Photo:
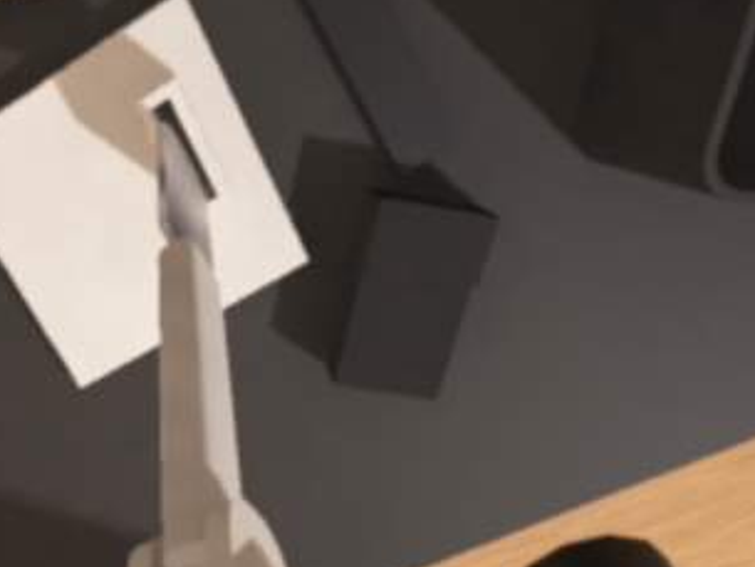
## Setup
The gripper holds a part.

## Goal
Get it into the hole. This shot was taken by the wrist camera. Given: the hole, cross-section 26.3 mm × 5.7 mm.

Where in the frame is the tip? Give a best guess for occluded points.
(181, 151)
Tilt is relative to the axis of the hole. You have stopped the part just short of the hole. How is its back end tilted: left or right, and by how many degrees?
Right, 2°
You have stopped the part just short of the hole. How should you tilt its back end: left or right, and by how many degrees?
Left, 2°
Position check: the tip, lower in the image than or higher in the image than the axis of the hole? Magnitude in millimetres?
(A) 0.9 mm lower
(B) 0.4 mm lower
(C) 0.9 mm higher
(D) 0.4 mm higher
C
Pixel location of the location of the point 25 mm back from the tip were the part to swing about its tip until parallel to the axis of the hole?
(182, 162)
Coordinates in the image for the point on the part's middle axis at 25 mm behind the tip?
(184, 198)
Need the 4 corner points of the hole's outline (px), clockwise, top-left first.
(149, 109), (169, 96), (218, 196), (199, 208)
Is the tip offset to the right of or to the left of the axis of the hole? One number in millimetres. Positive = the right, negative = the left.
-0.8
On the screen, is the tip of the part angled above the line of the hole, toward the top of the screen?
Yes
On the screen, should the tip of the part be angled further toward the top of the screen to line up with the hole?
No
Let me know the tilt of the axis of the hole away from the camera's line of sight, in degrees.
6
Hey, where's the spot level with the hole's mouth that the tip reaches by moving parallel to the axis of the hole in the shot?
(181, 150)
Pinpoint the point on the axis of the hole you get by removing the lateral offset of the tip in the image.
(184, 154)
